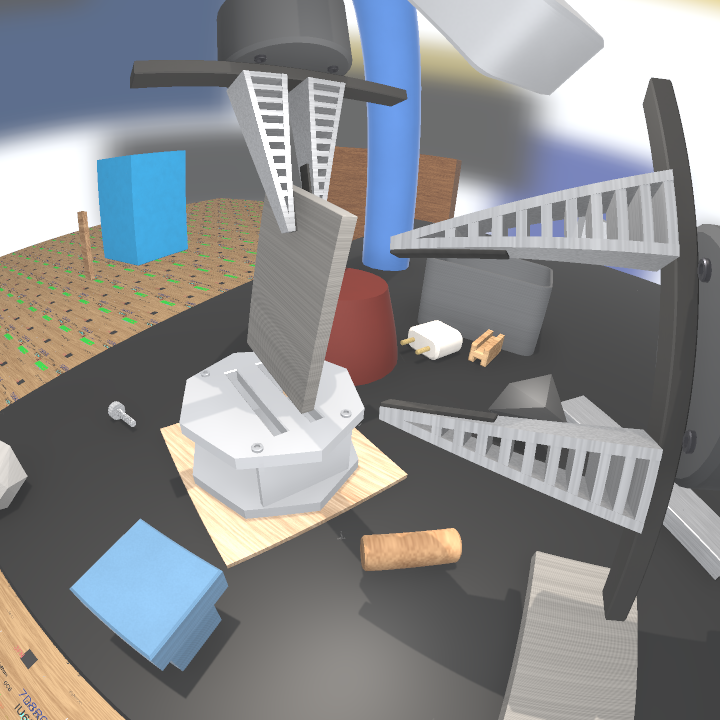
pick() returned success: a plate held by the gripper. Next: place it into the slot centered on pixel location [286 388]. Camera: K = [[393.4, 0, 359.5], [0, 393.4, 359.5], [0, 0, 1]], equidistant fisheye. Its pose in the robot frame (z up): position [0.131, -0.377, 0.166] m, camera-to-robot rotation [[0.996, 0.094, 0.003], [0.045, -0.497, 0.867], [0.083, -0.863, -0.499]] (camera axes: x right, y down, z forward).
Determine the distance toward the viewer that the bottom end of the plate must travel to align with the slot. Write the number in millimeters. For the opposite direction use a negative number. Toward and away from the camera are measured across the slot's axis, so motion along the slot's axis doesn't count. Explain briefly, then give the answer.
Leading end at (276, 373), slot at (286, 388)
Gap along the axis ≈ 12.5 mm
Pushed straight in, it lands at (277, 393)
Its miss has a component of 5.7 px toward the viewer
Scale that way ≈ 1.08 px/mm
Offset = 5.7 / 1.08 = 5.3 mm
Answer: -5.3

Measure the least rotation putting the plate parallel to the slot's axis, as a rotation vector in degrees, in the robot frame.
[-3, -9, 0]

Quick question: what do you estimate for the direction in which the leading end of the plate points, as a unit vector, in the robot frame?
[-0.15, 0.06, -0.99]

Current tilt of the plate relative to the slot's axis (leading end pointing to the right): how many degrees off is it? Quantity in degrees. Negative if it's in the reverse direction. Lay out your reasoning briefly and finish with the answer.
Leading end at (276, 373)
50 mm back along its center line: (290, 283)
If it were straight, that would be at (275, 279)
The difference has a component of 14.9 px to the right
At about 2.25 px/mm, that's 14.9 / 2.25 = 6.6 mm
Its top leans asin(6.6 / 50) = 8° that way, so its leading end points to the left
Answer: -8

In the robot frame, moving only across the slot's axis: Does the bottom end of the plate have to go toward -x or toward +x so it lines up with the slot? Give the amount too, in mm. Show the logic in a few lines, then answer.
Move to the right ≈ 4.8 mm, along [0.97, 0.23, 0.00]
Move away from the viewer ≈ 5.3 mm, along [-0.23, 0.97, 0.00]
x: 4.8 × 0.97 + 5.3 × -0.23 = 3.4 mm
Answer: +x, 3.4 mm

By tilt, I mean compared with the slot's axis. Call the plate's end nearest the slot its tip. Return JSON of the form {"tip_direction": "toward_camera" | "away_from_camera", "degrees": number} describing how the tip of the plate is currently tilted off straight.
{"tip_direction": "away_from_camera", "degrees": 5}

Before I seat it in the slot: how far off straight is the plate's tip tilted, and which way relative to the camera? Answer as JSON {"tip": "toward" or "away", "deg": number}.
{"tip": "away", "deg": 5}

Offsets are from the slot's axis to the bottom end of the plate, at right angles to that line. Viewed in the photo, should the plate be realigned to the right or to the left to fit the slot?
Right

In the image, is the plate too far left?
Yes

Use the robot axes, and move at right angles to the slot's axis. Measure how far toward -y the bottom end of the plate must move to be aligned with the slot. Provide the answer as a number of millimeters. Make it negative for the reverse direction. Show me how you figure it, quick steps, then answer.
Move to the right ≈ 4.8 mm, along [0.97, 0.23, 0.00]
Move away from the viewer ≈ 5.3 mm, along [-0.23, 0.97, 0.00]
y: 4.8 × 0.23 + 5.3 × 0.97 = 6.2 mm
Answer: -6.2

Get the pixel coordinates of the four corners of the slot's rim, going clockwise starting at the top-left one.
(256, 363), (267, 361), (323, 416), (311, 421)

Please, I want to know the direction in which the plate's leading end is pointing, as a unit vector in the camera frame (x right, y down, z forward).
[-0.23, 0.81, 0.54]

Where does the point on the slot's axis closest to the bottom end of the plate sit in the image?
(286, 368)
